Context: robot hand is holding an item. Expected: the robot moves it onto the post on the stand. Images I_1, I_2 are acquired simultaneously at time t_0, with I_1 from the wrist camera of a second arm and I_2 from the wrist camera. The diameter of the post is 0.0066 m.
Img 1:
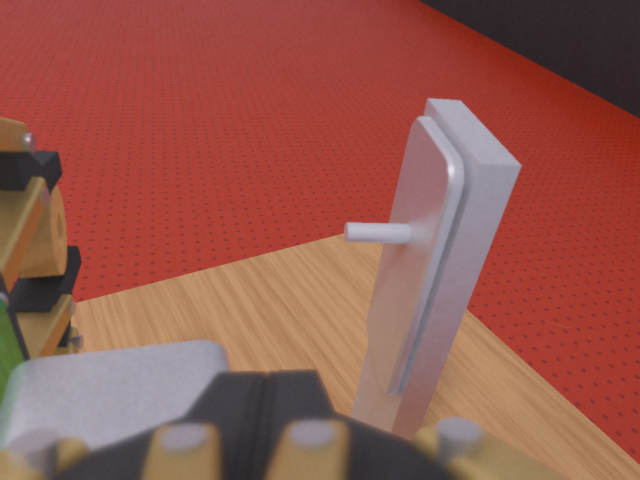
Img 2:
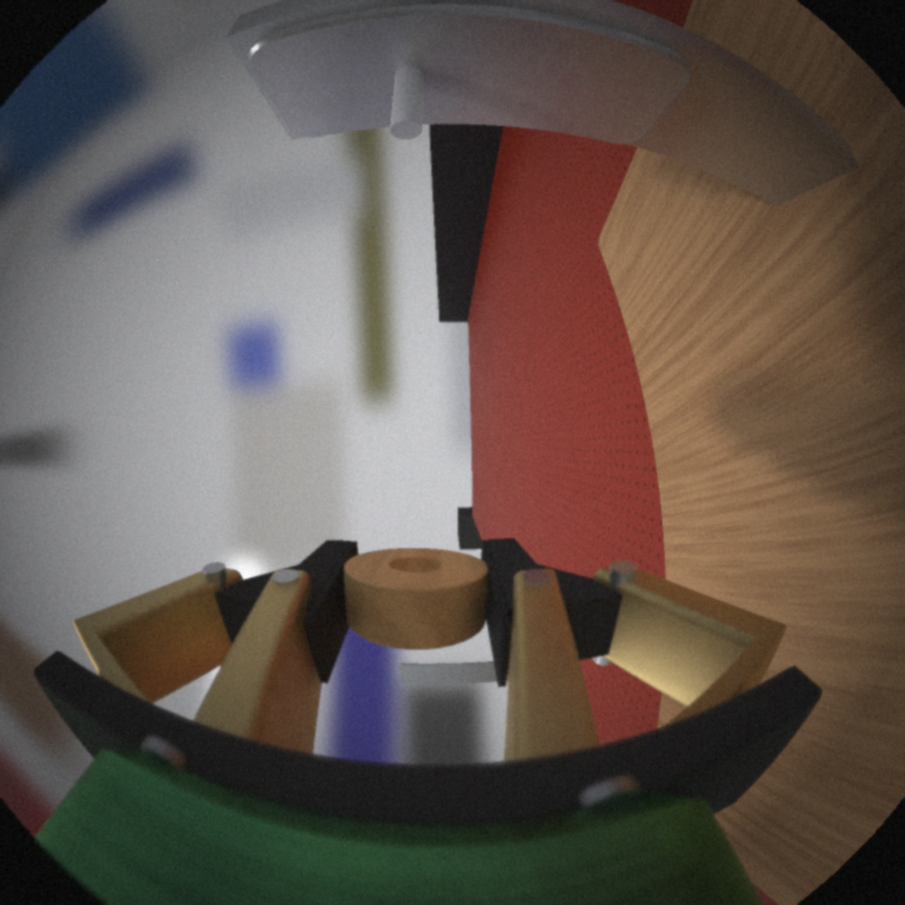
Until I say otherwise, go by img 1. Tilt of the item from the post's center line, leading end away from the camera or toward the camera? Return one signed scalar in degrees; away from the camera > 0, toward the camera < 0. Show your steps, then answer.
Leading end at [60, 230]
10 mm back along its center line: [22, 231]
If it were straight, that would be at [24, 229]
The difference has a component of 2.6 px toward the camera
At about 1.43 px/mm, that's 2.6 / 1.43 = 1.8 mm
Its back end leans asin(1.8 / 10) = 10° that way, so its leading end points away from the camera
Answer: 10

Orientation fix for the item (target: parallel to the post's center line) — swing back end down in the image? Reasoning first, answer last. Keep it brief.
Leading end at [60, 230]
10 mm back along its center line: [22, 231]
If it were straight, that would be at [24, 229]
The difference has a component of 2.6 px down in the image
At about 3.35 px/mm, that's 2.6 / 3.35 = 0.8 mm
Its back end leans asin(0.8 / 10) = 5° that way, so its leading end points up in the image
Answer: No

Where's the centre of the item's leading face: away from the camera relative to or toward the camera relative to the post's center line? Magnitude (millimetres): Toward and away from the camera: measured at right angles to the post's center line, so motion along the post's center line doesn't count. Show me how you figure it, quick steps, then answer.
Img 1: leading end at [60, 230], post at [346, 232]
Img 2: leading end at [416, 564], post at [406, 130]
Let g be the gap along the axis, d the offset away from img 1's camera, and s the offset downward in img 1
s ≈ 1.3 mm
In img 1 it looks 86.5 mm out along the axis: 0.98 g + 0.21 d = 86.5
In img 2 it looks 0.9 mm across the axis (right is positive): 0.67 d + 0.75 s = 0.9
Solving: g = 88.3 mm, d = -0.1 mm
Answer: Toward, 0.1 mm

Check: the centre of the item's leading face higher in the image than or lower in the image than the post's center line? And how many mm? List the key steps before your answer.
Leading end at [60, 230], post at [346, 232]
Gap along the axis ≈ 88.5 mm
Pushed straight on, it lands at [346, 236]
Its miss has a component of 4.0 px down in the image
Scale that way ≈ 3.03 px/mm
Offset = 4.0 / 3.03 = 1.3 mm
Answer: Lower, 1.3 mm
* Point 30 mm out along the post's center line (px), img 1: [254, 230]
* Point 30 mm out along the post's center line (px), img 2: [402, 247]
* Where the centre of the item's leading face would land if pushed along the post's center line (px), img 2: [410, 127]
